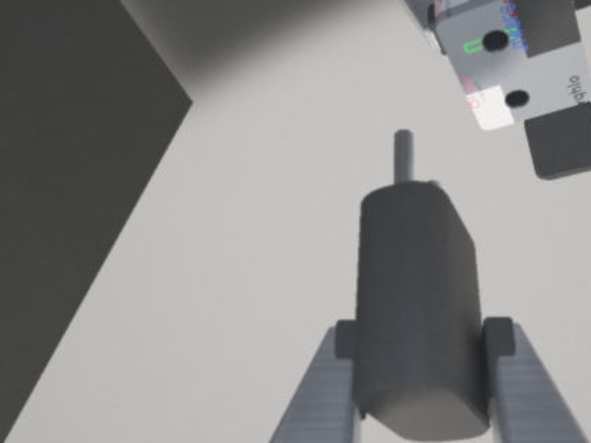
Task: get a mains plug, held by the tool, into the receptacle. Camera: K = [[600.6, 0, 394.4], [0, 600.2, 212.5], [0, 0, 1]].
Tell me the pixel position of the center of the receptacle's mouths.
[506, 71]
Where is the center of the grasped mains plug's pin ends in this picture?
[418, 160]
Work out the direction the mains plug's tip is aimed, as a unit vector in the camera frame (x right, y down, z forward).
[0.00, -0.81, 0.59]
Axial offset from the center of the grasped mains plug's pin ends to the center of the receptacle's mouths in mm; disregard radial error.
17.4 mm
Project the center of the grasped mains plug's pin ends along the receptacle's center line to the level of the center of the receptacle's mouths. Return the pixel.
[417, 107]
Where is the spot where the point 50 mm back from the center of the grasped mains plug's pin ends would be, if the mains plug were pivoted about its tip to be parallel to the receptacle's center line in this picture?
[423, 365]
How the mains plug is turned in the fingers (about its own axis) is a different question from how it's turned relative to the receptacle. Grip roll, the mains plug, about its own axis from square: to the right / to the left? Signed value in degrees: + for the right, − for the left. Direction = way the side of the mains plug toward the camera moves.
-19.2
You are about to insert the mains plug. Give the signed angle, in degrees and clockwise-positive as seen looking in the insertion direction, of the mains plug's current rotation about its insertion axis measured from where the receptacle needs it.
+1.7°
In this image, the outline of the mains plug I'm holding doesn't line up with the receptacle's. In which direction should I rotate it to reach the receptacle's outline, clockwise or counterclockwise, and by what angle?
Counterclockwise, 1.7°.
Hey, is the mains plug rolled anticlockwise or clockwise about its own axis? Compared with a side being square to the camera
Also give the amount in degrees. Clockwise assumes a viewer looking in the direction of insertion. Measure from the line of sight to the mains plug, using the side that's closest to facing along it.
anticlockwise, 19.3 degrees
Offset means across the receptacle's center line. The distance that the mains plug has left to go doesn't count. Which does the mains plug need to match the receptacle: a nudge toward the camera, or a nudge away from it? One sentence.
It needs a nudge toward the camera.
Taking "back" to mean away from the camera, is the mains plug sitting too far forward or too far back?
too far back
